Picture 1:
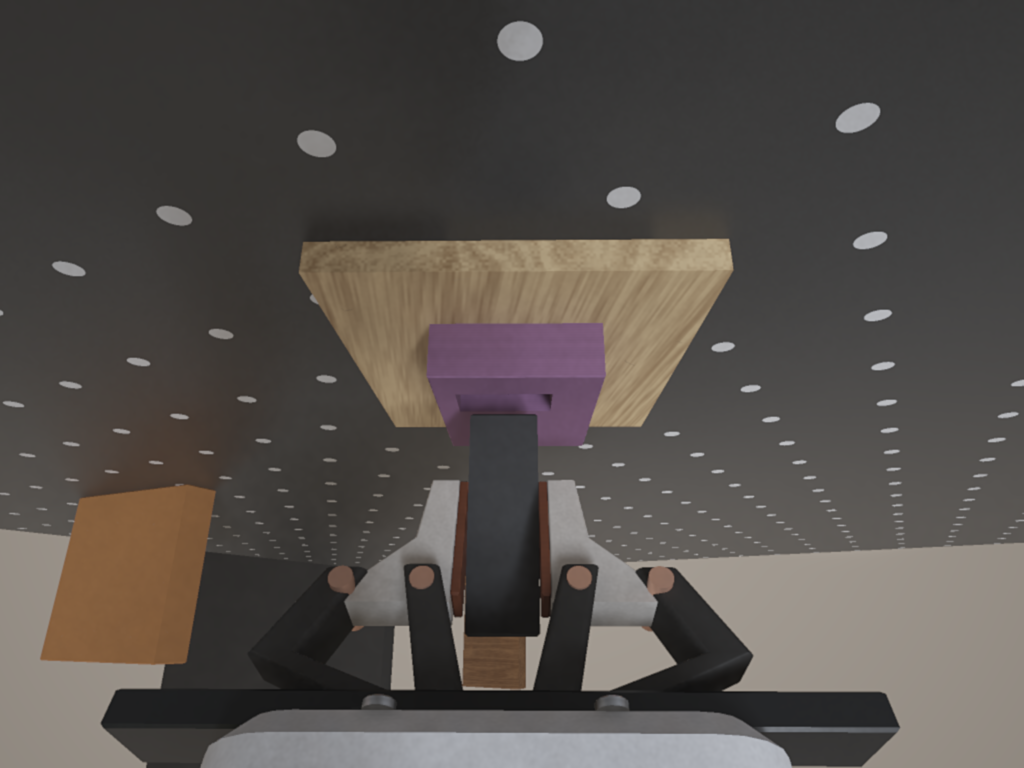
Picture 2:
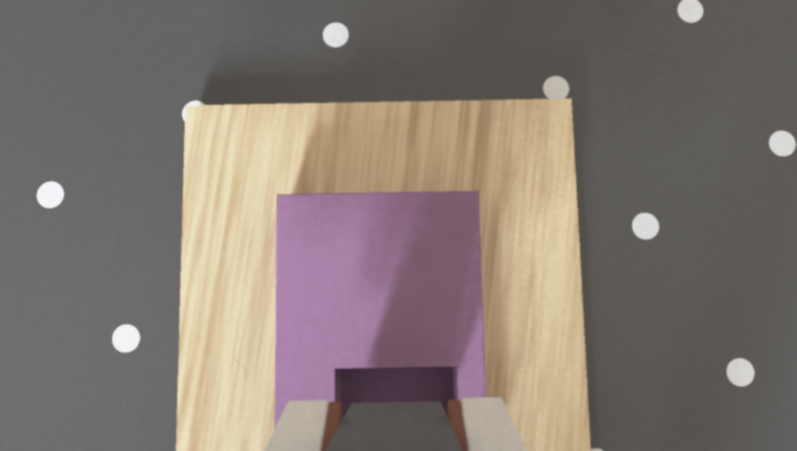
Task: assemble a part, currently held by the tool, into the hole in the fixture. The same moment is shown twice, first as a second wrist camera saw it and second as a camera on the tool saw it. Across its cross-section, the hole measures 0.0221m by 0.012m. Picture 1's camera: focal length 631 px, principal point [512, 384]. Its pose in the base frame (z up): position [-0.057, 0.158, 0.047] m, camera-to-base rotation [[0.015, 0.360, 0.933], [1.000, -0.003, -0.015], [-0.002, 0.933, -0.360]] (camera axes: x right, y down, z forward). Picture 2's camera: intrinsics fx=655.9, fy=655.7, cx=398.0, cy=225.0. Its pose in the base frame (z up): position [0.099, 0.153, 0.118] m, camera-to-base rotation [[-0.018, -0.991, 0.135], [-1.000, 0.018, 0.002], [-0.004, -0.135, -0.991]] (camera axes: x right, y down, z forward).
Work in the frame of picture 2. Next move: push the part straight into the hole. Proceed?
Yes. It's lined up and straight, so guide it straight in.
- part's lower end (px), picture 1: [504, 416]
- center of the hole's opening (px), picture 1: [504, 403]
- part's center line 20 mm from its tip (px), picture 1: [503, 503]
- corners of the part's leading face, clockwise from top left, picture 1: [473, 413], [534, 413], [534, 419], [474, 419]
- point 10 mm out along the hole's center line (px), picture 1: [504, 444]
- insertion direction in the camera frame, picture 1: [0.00, -0.93, 0.36]
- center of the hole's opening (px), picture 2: [396, 401]
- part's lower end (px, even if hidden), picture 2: [396, 417]
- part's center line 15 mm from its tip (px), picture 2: [395, 432]
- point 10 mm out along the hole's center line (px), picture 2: [395, 409]
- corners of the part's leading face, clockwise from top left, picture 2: [355, 406], [436, 404], [437, 428], [355, 429]
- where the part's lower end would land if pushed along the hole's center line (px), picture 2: [396, 413]
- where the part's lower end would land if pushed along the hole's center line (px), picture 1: [504, 400]
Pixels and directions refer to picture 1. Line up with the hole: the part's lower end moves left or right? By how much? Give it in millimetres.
0.0 mm
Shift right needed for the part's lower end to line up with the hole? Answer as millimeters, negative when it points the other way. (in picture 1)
0.0
